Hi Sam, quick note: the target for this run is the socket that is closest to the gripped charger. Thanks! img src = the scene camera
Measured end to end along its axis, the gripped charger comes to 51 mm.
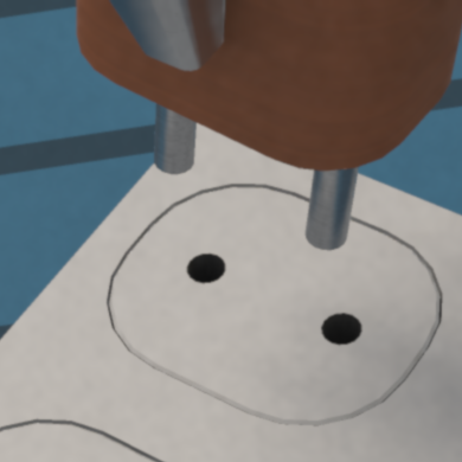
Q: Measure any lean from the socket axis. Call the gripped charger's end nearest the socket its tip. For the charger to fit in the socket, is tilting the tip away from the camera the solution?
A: Yes

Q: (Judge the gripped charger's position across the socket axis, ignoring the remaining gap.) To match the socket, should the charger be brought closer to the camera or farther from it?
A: Farther

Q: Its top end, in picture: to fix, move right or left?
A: left

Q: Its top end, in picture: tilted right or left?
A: right

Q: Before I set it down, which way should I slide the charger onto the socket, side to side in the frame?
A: Right

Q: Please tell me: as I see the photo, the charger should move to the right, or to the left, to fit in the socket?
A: To the right

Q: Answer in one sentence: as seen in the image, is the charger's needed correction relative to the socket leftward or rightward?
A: Its needed correction is rightward.
